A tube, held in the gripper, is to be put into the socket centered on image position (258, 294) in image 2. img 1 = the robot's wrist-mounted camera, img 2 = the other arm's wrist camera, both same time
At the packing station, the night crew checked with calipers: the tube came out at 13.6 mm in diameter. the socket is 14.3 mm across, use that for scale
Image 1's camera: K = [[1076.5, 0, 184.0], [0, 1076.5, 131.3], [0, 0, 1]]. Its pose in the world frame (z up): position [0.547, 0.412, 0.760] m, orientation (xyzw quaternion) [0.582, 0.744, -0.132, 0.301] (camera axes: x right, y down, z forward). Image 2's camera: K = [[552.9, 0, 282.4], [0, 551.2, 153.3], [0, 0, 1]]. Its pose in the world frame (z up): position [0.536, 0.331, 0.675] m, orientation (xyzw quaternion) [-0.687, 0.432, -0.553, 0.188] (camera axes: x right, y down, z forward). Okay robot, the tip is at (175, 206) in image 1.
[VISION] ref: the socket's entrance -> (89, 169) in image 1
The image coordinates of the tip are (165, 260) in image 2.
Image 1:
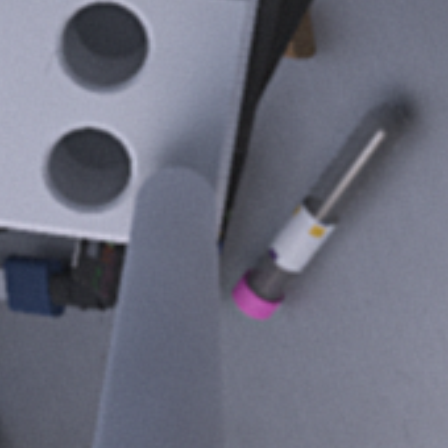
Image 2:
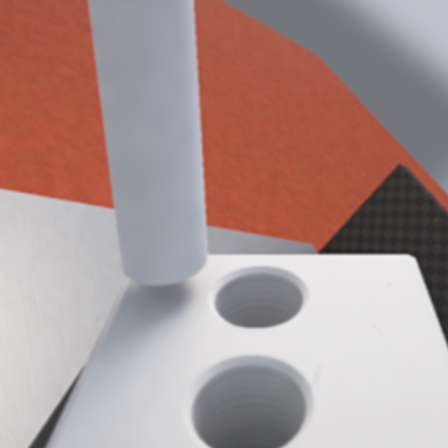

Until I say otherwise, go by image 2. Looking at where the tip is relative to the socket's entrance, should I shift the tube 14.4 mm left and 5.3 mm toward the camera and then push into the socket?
No. That move goes the wrong way. Move the tube 14.4 mm right and 5.3 mm toward the camera. Then push it straight in.
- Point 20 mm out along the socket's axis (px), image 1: (77, 212)
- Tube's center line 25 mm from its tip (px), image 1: (171, 269)
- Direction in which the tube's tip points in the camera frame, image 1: [0.02, -0.30, 0.95]
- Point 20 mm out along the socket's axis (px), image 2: (255, 182)
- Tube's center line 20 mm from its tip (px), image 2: (154, 145)
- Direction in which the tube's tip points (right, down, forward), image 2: [0.00, 0.92, 0.38]
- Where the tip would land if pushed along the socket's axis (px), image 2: (168, 284)
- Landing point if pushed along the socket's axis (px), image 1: (176, 195)
